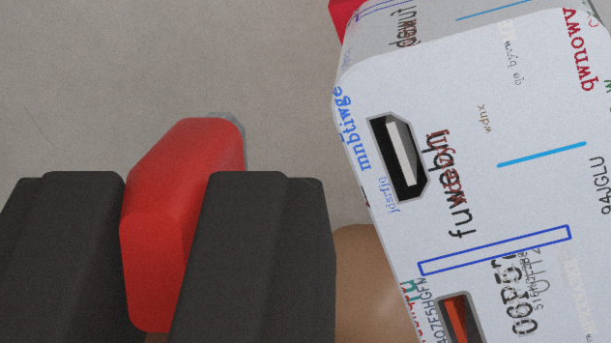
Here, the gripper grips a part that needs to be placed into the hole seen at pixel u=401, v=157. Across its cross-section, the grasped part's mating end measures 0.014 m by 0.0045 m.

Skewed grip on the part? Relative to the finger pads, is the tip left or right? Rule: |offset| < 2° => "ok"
ok

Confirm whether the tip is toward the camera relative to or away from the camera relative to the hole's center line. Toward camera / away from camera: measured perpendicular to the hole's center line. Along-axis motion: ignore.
toward

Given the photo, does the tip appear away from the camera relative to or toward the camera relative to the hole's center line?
toward

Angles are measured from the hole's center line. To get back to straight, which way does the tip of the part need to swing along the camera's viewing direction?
Toward the camera

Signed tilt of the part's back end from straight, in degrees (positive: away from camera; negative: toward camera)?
-8°

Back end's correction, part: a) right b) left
a

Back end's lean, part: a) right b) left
b

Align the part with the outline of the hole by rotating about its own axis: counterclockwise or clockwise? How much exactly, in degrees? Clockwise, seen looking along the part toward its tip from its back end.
counterclockwise, 16°

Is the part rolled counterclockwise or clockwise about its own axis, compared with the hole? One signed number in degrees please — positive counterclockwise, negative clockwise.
-16
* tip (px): (230, 162)
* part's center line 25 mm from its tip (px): (166, 255)
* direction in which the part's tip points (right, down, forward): [0.00, -0.27, 0.96]
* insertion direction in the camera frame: [-0.04, -0.42, 0.91]
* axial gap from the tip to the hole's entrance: 12 mm
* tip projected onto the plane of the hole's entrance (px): (248, 117)
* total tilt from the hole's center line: 9°
